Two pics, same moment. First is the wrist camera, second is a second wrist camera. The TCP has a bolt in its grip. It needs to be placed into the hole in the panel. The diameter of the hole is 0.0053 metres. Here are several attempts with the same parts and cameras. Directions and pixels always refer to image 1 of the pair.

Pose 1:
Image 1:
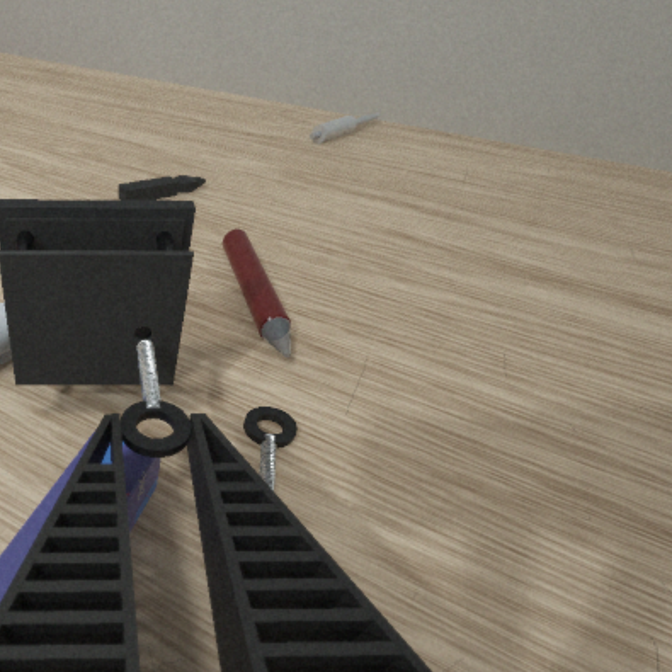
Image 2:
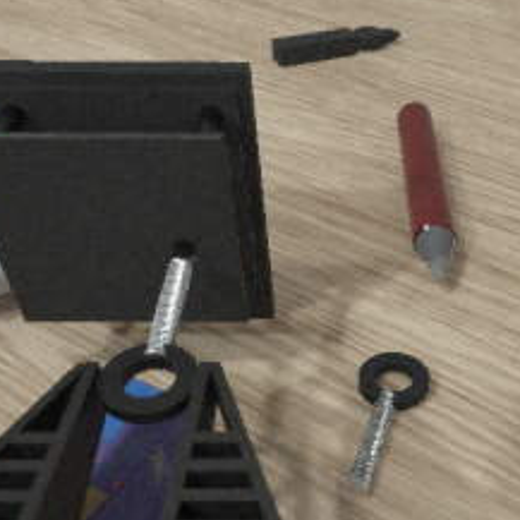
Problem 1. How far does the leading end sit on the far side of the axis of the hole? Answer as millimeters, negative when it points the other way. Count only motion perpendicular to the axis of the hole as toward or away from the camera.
0.0
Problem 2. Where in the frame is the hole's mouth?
(143, 334)

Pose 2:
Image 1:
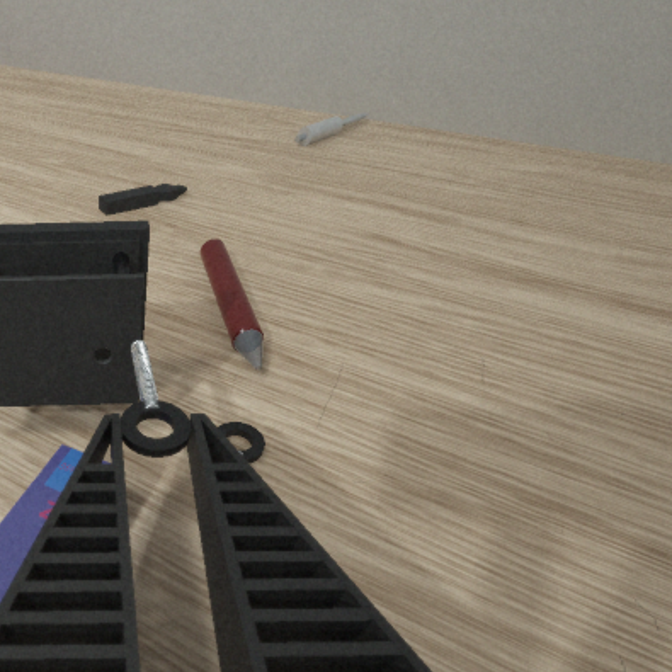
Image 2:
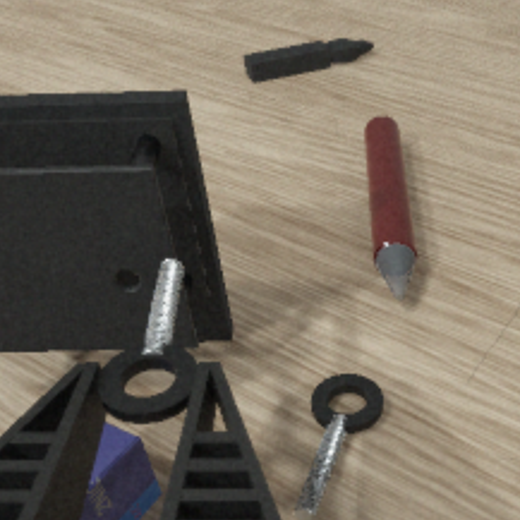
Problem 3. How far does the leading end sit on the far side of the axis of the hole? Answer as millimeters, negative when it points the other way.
-3.0
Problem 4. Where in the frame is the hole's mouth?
(102, 356)

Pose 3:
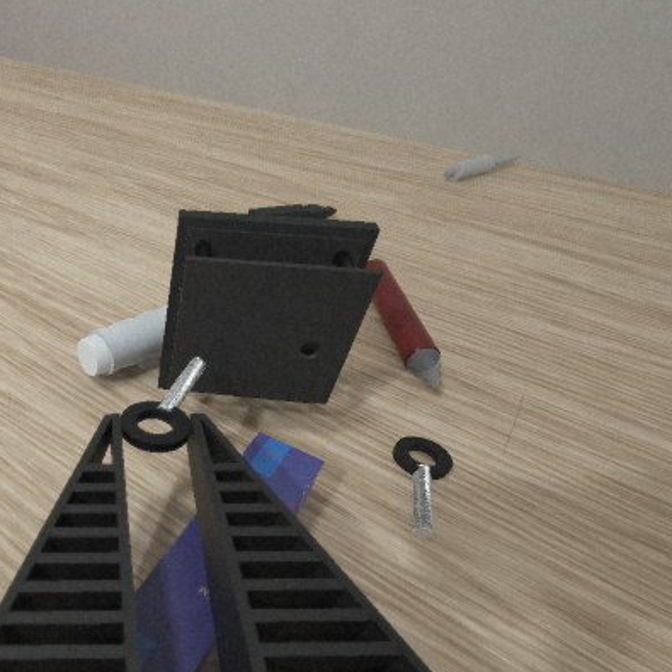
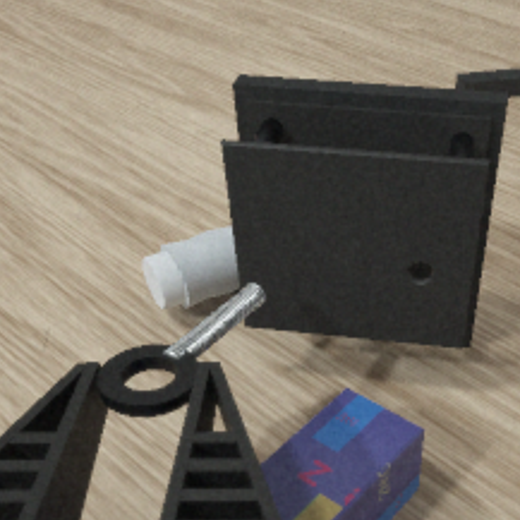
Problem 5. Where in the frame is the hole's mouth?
(309, 350)

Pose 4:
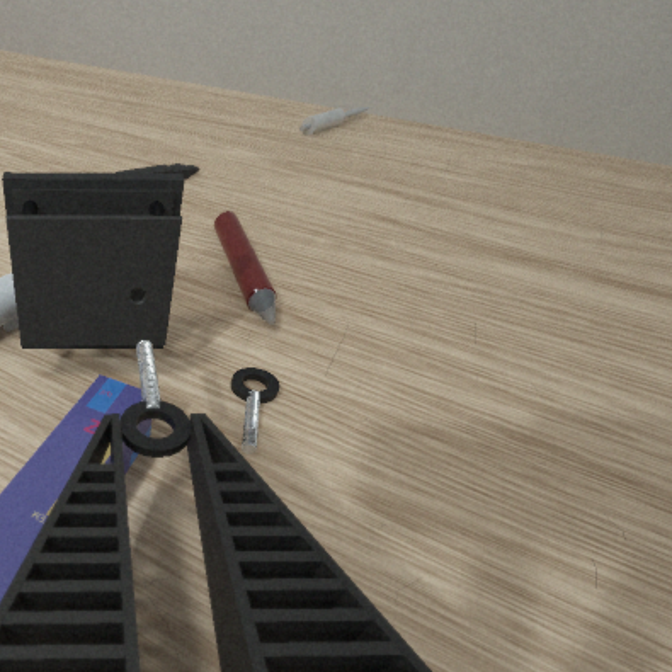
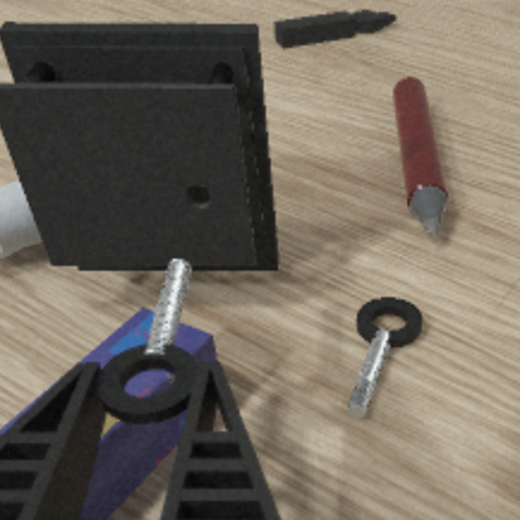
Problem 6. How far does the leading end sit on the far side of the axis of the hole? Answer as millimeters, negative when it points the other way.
0.0
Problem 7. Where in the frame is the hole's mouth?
(137, 296)
